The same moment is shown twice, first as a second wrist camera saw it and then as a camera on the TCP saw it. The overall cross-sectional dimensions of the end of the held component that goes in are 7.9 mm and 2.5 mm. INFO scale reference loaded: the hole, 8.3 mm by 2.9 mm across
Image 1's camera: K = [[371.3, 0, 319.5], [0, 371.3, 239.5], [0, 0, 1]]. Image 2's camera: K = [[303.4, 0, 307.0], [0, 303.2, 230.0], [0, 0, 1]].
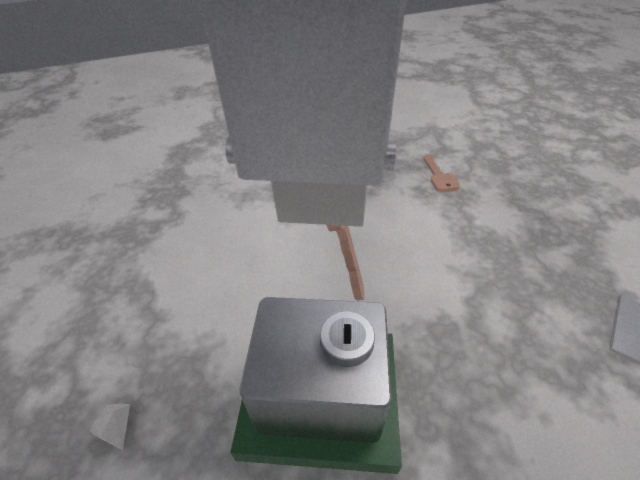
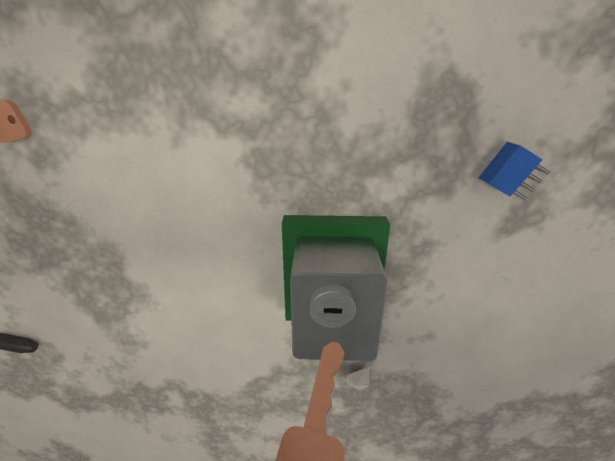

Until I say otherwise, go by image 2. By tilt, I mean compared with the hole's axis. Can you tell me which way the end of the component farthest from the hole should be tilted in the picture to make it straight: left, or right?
Right
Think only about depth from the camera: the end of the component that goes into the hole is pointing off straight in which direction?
Toward the camera
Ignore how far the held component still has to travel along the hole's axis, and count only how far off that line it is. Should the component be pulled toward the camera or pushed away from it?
pushed
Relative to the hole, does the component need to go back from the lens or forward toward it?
Back from the lens, 3.6 mm.
